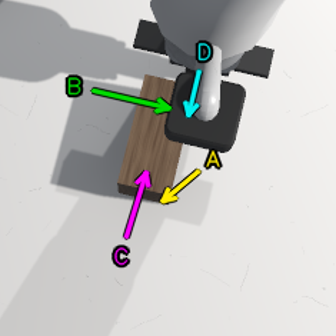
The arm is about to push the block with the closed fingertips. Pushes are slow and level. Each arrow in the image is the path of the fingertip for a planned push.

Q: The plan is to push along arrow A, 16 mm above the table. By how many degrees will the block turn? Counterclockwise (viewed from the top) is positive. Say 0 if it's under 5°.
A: -14
